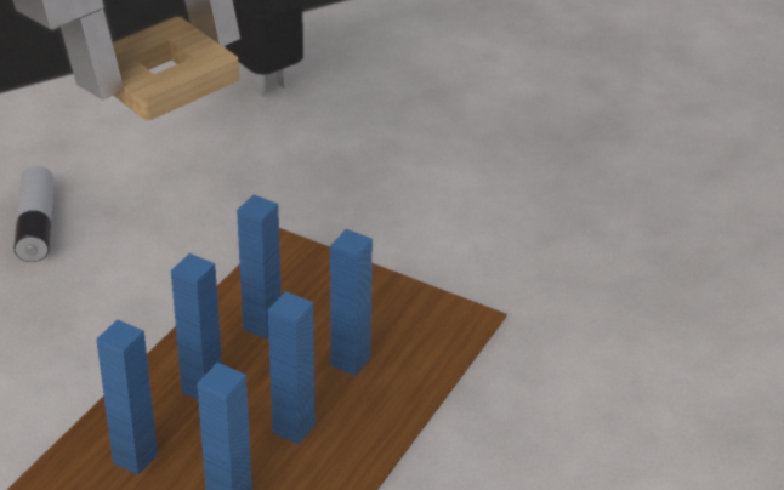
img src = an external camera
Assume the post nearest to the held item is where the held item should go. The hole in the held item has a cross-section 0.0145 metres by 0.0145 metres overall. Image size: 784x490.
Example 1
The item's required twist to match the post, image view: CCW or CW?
CCW
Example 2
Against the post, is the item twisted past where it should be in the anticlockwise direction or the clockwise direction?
clockwise
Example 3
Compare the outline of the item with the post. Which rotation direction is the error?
Clockwise
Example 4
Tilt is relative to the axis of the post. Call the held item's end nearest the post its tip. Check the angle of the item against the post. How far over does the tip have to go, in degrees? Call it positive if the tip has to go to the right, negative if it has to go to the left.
-3°
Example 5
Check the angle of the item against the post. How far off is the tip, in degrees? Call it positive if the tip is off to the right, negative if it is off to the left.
+3°
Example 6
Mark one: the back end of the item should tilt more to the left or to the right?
right
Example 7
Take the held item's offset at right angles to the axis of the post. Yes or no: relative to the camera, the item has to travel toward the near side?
Yes
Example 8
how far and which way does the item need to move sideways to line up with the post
4.3 mm right
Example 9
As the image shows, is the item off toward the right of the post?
No
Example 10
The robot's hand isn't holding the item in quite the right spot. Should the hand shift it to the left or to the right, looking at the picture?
It should shift it to the right.
